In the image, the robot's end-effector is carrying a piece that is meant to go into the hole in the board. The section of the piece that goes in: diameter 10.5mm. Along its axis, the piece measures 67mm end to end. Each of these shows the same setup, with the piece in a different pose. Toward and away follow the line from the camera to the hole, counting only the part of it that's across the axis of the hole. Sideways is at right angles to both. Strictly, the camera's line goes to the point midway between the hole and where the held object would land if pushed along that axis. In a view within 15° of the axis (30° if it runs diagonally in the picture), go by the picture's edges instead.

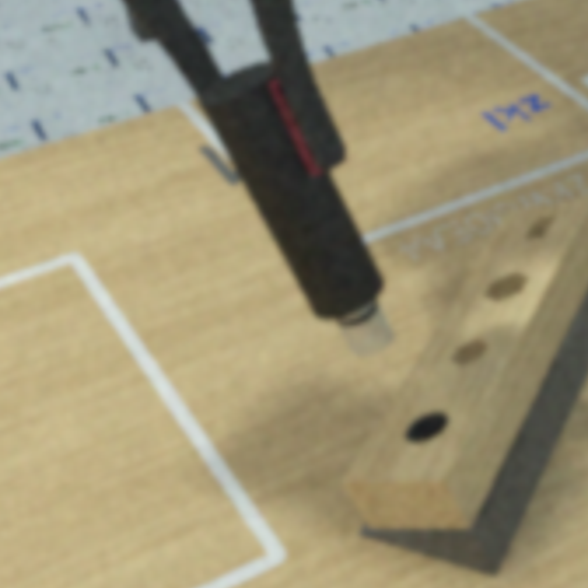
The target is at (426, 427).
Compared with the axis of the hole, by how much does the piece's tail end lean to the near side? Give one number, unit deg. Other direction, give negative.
-0.1

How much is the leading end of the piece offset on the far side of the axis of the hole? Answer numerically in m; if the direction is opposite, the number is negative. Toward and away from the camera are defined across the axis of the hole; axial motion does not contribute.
-0.0014
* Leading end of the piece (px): (373, 344)

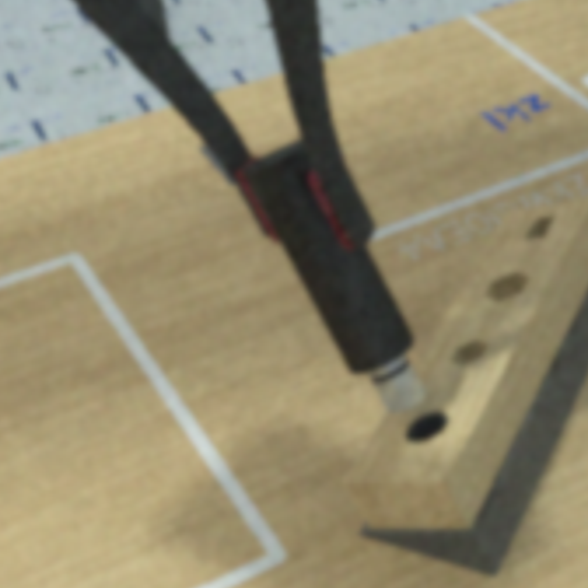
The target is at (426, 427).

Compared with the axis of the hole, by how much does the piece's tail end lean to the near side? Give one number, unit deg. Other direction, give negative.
-11.0

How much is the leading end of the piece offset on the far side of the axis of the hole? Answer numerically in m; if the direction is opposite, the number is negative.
0.0053
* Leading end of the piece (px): (406, 401)

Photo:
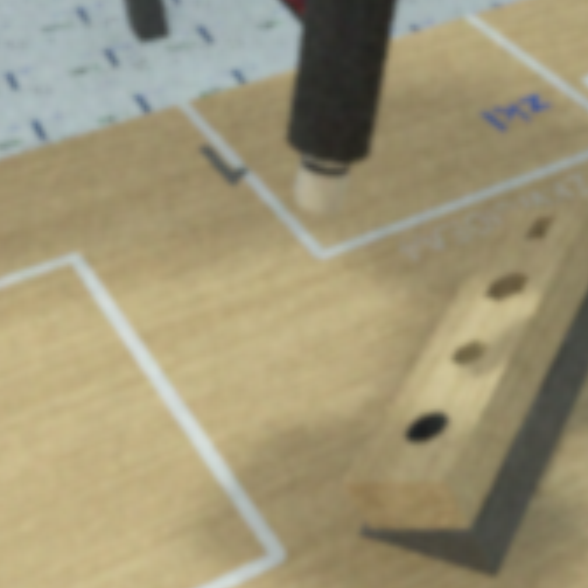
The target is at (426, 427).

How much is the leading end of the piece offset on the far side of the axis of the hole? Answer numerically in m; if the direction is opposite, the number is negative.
0.0008
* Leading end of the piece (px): (318, 202)

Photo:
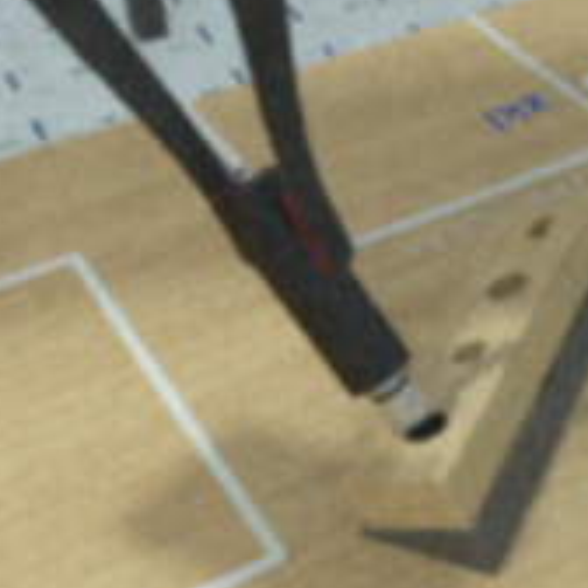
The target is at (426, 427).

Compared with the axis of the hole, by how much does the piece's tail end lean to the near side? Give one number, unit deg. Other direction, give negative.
-12.0

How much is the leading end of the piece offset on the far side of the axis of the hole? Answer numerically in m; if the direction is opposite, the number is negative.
-0.0016
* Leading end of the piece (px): (411, 417)

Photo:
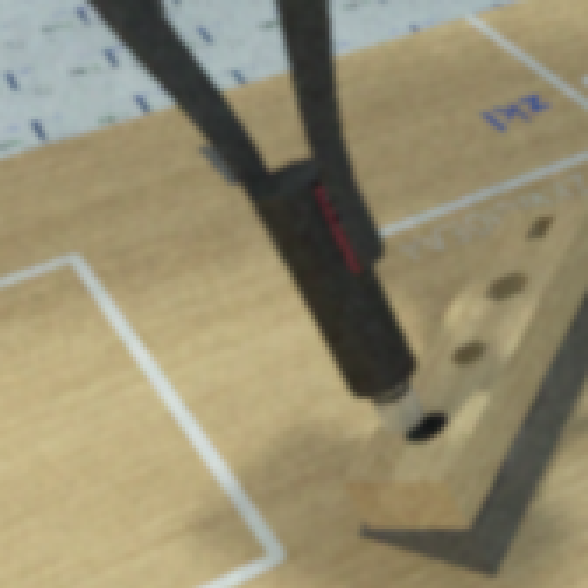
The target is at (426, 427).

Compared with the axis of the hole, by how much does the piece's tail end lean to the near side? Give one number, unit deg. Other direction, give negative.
-1.2
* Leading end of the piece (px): (404, 419)

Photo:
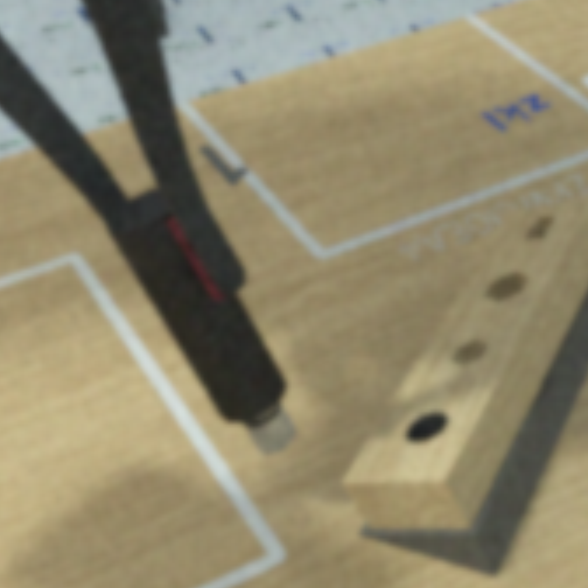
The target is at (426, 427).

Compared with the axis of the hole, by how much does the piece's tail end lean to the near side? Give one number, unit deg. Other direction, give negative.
2.9
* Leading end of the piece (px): (277, 439)

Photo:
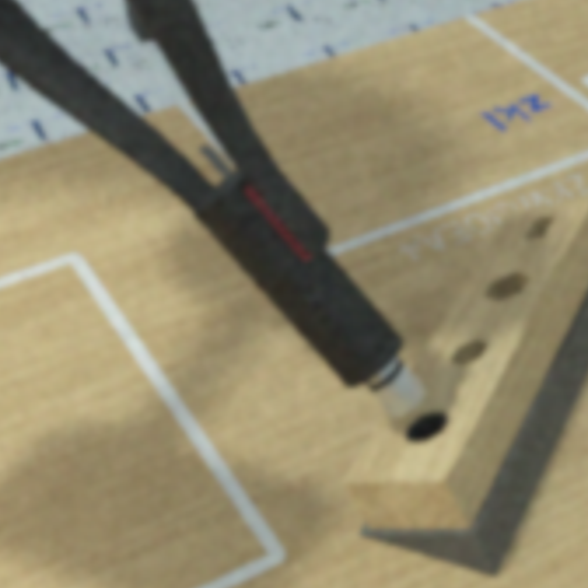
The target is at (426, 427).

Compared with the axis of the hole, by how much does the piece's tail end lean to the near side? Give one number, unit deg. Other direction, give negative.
-10.0

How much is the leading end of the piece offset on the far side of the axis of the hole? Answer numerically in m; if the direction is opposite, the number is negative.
0.0011
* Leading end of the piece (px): (409, 402)

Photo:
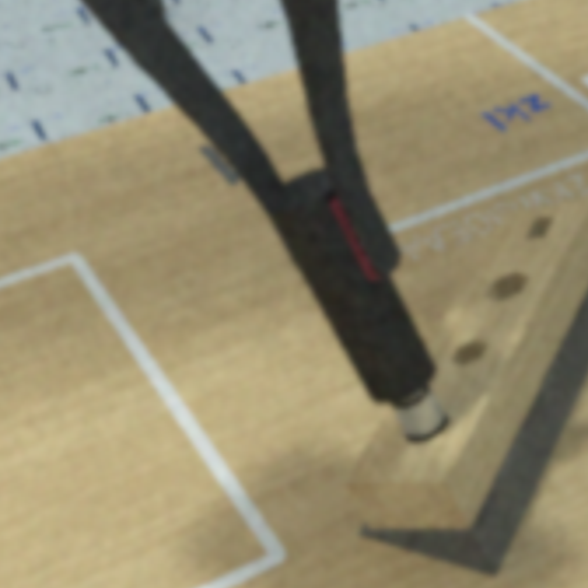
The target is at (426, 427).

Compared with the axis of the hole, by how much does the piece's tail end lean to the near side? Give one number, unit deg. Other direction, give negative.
0.0

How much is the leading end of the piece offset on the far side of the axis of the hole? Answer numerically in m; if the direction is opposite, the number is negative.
0.0000
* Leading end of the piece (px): (424, 422)
